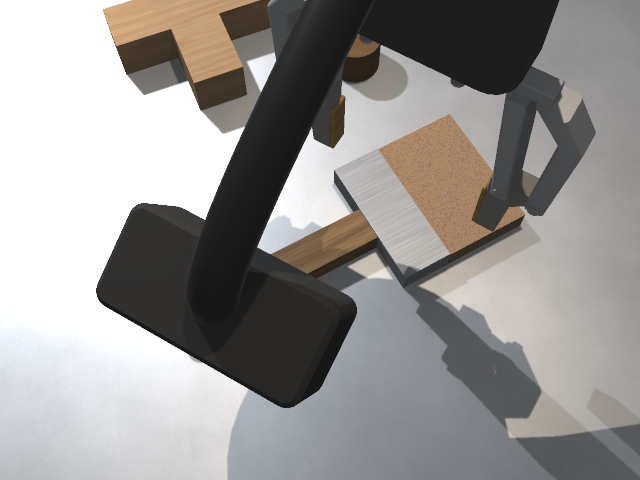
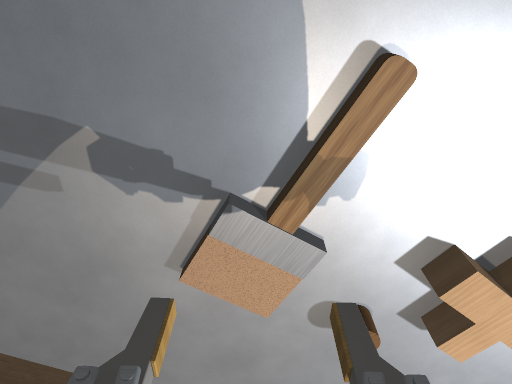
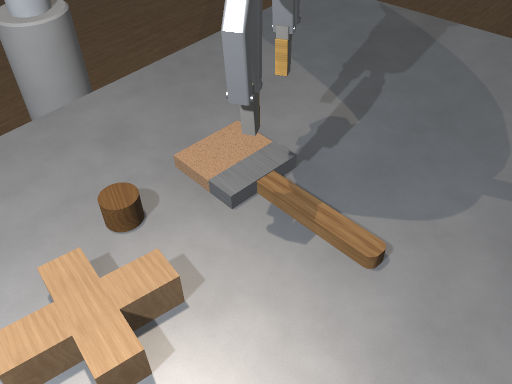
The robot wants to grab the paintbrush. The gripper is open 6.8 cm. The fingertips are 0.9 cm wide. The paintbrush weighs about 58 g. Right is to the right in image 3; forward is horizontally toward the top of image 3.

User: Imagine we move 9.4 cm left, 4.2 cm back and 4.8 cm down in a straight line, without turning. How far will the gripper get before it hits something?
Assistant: All the way
